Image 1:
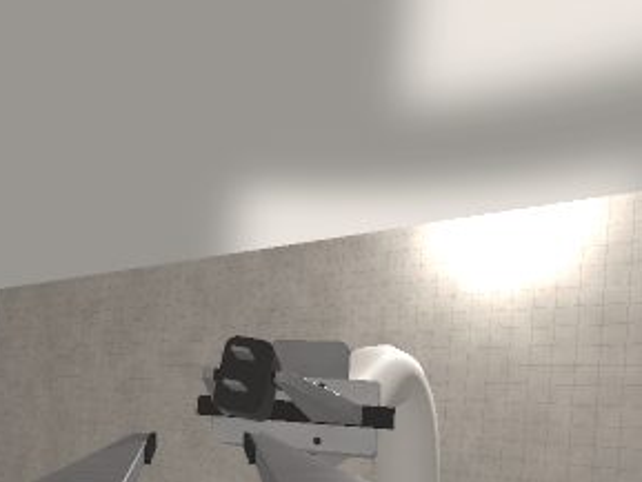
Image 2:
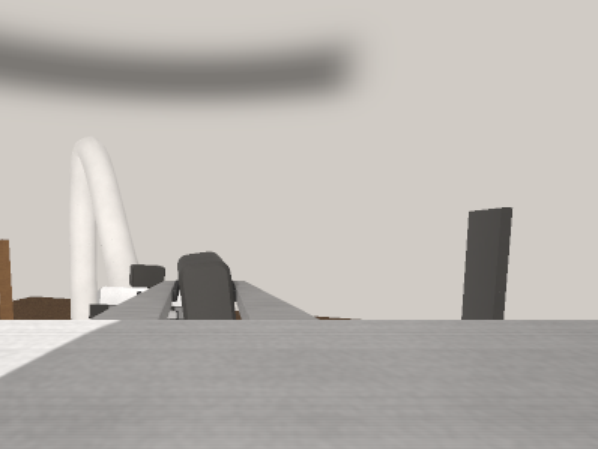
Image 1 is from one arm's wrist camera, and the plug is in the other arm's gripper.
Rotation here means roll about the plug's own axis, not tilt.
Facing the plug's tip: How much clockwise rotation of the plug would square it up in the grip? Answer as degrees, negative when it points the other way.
-7.2

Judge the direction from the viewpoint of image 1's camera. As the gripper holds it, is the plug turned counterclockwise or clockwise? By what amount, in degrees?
7.2° clockwise

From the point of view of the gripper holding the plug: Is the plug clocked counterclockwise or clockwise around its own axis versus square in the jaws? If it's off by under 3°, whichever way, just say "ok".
Counterclockwise

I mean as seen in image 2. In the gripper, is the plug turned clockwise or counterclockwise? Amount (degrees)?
7.2° counterclockwise
